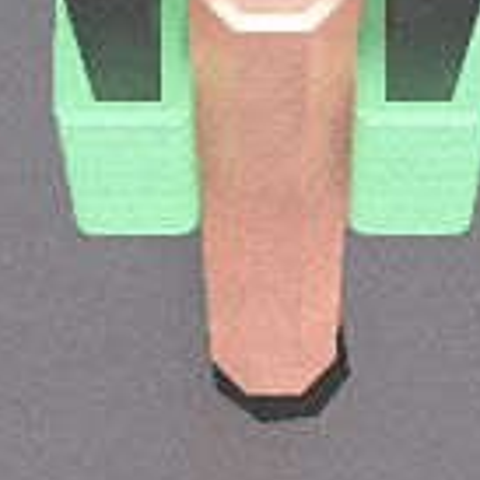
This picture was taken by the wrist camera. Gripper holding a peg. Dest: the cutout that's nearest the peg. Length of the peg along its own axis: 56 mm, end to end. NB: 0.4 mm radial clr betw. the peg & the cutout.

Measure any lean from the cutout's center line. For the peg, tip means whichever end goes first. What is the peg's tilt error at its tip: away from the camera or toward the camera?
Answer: The tip is off by 3° away from the camera.

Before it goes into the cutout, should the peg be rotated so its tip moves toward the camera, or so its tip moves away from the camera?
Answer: It should be rotated so its tip moves toward the camera.

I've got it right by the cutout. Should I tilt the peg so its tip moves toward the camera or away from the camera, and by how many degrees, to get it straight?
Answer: Tip toward the camera, 3°

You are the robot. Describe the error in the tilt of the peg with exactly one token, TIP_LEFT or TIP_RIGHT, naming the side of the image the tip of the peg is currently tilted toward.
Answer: TIP_RIGHT

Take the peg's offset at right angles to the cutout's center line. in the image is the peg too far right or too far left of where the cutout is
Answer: too far left

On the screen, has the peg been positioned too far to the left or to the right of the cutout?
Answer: It has been positioned too far to the left.

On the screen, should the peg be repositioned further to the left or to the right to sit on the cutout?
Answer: It should be repositioned further to the right.
